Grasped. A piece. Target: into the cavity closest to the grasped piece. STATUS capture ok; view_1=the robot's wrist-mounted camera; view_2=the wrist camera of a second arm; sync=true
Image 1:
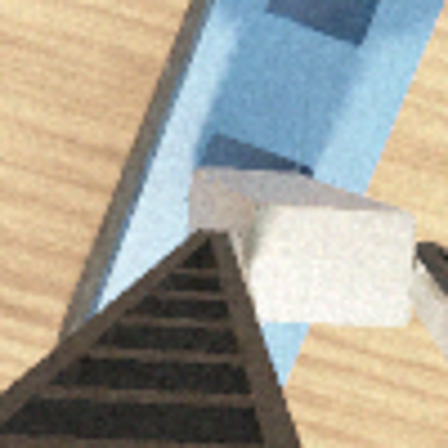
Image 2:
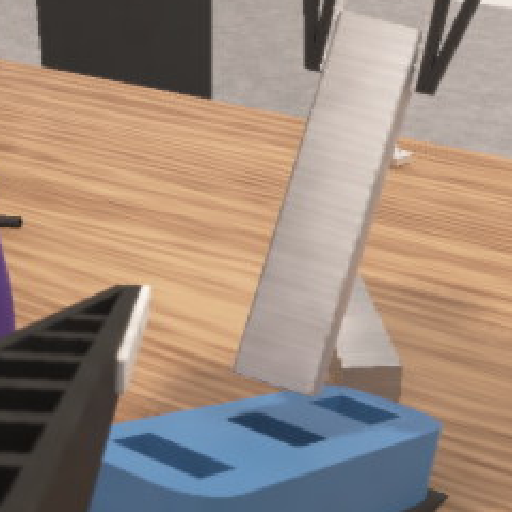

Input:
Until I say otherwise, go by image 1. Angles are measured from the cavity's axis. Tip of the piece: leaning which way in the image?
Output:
Left
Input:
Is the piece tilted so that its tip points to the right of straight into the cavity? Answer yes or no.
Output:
no
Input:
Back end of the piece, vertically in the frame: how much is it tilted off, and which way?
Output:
8°, up
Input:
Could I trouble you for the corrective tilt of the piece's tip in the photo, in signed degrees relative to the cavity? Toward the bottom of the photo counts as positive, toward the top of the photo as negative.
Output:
-8°
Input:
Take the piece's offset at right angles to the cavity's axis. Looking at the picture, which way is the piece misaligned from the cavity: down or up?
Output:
Down
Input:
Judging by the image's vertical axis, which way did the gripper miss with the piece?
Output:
Down
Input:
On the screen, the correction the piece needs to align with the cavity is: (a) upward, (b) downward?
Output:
(a) upward
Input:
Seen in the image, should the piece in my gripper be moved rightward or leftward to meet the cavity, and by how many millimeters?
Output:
Rightward, 2.1 mm
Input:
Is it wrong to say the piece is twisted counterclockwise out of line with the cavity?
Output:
No
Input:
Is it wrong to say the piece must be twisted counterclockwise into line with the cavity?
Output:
Yes
